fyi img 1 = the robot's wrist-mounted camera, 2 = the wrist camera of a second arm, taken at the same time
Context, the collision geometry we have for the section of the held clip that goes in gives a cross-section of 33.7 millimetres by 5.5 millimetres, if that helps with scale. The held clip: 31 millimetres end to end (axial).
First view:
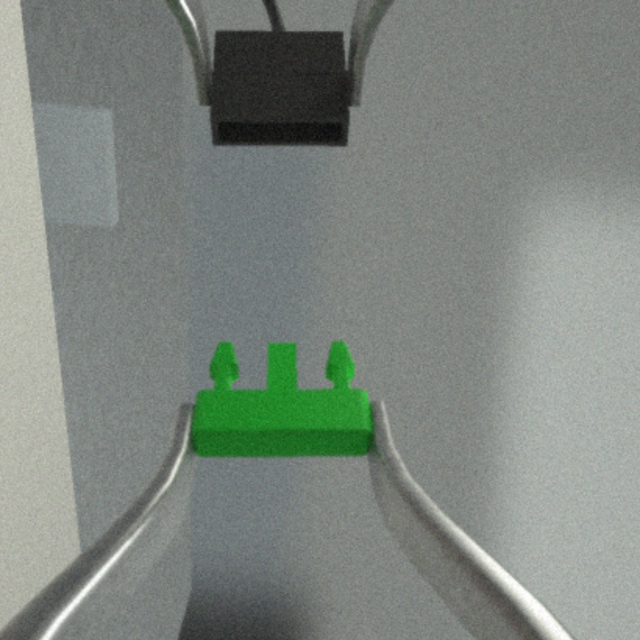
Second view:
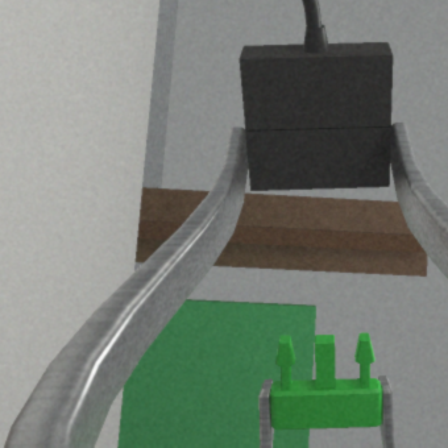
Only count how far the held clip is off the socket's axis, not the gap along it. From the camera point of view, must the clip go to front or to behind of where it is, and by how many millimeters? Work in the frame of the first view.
To front, 7.9 mm
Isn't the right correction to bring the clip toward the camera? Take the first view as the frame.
Yes
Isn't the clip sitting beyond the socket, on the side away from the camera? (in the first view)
Yes
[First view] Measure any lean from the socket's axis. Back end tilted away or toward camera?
toward
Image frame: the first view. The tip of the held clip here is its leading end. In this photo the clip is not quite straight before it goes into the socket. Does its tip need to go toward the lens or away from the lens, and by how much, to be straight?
Toward the lens, 16°
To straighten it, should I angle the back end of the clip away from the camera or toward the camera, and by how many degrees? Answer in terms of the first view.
Away from the camera, 16 degrees
